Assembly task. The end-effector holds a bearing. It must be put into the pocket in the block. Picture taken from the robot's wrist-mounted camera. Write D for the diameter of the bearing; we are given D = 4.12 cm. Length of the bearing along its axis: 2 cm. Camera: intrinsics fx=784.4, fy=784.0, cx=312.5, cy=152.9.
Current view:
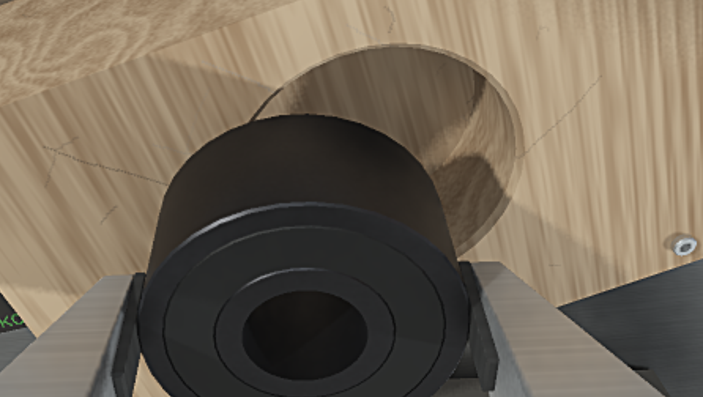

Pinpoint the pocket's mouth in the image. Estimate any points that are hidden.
(379, 179)

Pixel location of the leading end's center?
(301, 237)

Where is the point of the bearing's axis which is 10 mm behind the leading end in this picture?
(303, 283)

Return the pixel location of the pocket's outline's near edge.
(348, 57)

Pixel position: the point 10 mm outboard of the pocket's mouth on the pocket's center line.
(395, 223)

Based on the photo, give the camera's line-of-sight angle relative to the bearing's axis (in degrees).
39

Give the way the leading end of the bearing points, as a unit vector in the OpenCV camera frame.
[-0.03, -0.54, 0.84]

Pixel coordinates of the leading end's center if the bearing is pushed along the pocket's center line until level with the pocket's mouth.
(298, 223)

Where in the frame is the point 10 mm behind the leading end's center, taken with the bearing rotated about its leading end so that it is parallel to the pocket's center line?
(312, 284)

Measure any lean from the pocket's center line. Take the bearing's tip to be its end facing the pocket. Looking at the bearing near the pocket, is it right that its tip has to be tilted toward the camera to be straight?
Yes

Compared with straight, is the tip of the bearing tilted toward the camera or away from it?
The tip is tilted 3° away from the camera.

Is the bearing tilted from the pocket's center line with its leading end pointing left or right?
right

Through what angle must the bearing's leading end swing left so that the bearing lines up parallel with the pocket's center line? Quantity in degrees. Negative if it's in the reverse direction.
6

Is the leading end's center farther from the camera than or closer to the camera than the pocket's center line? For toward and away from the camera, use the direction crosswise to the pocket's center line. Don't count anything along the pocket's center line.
farther
